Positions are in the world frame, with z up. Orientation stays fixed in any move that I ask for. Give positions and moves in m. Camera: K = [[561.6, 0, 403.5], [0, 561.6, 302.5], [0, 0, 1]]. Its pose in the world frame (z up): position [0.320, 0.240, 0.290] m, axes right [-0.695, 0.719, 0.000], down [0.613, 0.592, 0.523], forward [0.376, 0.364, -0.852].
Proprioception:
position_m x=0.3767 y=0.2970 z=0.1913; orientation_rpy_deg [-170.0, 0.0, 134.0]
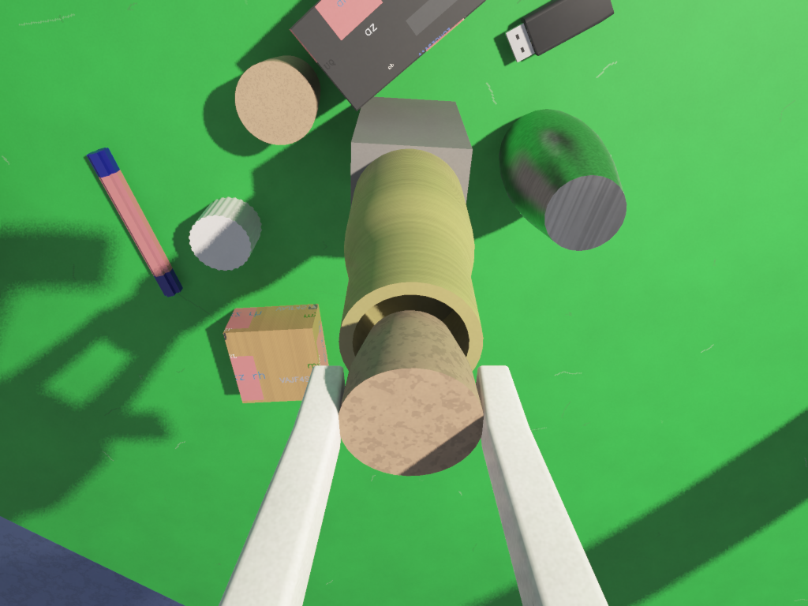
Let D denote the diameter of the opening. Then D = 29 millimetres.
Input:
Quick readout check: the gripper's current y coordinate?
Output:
0.2970
